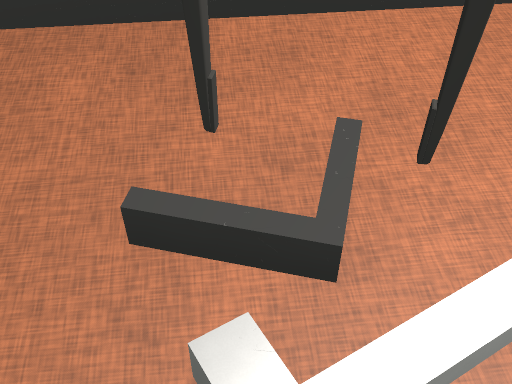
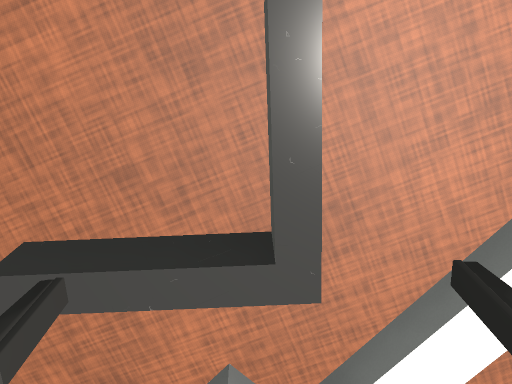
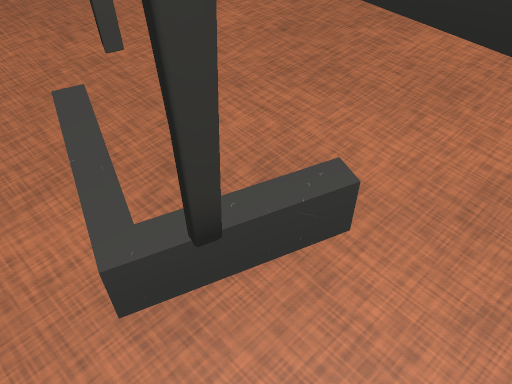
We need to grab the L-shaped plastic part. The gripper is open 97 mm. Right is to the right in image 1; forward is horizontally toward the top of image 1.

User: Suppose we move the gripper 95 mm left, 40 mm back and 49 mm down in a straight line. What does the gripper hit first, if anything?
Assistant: Nothing
